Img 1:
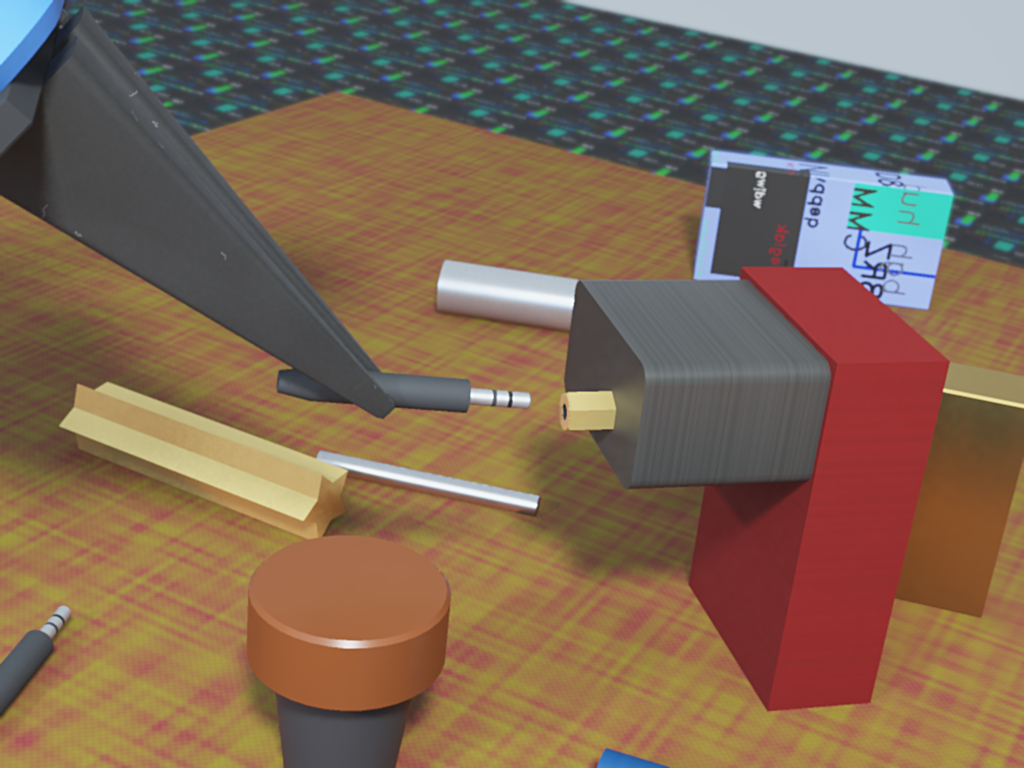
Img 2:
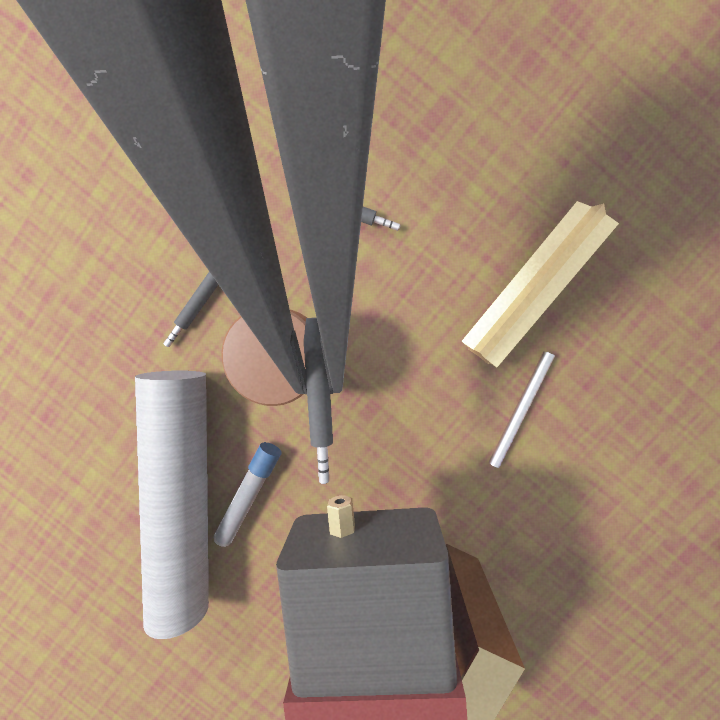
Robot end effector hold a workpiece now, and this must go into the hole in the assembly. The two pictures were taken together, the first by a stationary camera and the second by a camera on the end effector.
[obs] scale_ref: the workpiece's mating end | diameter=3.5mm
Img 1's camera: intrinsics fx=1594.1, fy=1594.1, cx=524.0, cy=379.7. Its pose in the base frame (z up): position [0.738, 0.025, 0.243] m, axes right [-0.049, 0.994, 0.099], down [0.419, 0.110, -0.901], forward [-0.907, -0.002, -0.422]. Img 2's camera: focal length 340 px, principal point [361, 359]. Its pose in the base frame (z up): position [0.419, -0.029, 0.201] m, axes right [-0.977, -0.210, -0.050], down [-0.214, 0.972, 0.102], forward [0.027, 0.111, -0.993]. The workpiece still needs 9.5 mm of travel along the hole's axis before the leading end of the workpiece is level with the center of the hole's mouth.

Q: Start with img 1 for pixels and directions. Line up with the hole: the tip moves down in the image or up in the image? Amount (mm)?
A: down, 2.6 mm
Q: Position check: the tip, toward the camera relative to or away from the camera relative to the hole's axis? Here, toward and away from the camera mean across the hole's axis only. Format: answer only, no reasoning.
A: toward
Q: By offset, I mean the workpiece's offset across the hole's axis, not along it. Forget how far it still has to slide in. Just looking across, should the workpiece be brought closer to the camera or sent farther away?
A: farther away
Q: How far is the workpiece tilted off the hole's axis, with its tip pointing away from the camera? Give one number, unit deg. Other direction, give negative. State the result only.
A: -0.8
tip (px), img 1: [529, 401]
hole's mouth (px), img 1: [564, 411]
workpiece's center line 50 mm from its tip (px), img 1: [299, 382]
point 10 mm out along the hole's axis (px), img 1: [521, 413]
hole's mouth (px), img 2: [339, 501]
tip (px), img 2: [324, 482]
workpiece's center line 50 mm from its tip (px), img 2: [314, 332]
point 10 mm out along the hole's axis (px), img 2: [336, 473]
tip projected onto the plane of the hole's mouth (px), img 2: [327, 509]
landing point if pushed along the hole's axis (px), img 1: [571, 400]
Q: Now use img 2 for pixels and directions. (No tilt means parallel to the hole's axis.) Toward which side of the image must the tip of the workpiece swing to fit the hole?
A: Right
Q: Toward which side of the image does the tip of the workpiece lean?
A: Left
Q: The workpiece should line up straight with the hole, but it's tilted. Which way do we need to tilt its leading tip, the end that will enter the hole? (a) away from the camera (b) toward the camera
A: b
